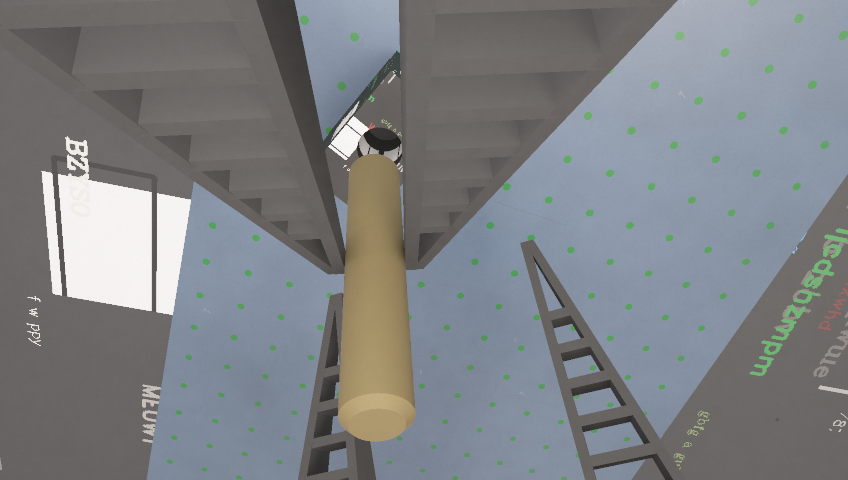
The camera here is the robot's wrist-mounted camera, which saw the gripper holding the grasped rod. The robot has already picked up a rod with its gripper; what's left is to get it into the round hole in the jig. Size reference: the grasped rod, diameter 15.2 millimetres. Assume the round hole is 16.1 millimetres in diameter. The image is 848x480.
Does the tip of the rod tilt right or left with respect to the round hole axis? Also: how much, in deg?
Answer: left, 7°
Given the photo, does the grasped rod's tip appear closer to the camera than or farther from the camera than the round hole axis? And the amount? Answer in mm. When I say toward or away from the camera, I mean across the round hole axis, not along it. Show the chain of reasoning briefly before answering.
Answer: Tip at [374, 171], round hole at [379, 149]
Gap along the axis ≈ 29.2 mm
Pushed straight in, it lands at [381, 141]
Its miss has a component of 8.7 px closer to the camera
Scale that way ≈ 2.72 px/mm
Offset = 8.7 / 2.72 = 3.2 mm
Answer: closer, 3.2 mm
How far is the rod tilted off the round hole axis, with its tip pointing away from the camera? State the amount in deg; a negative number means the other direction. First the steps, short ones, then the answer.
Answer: If it were straight, the rod would be seen about 22° from end-on
It's seen about 33° from end-on
Its rear end leans 33 - 22 = 11° farther from the camera, so its tip points closer to the camera
Answer: -11
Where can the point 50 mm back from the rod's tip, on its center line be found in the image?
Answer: [375, 286]
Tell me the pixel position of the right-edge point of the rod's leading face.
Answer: [392, 174]
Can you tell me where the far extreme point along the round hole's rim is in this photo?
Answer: [375, 170]
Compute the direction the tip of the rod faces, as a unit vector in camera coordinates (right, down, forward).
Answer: [-0.07, -0.64, 0.76]
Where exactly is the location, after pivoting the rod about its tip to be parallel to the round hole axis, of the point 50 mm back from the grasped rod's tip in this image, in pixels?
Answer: [356, 250]
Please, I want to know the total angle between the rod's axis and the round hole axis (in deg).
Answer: 13°
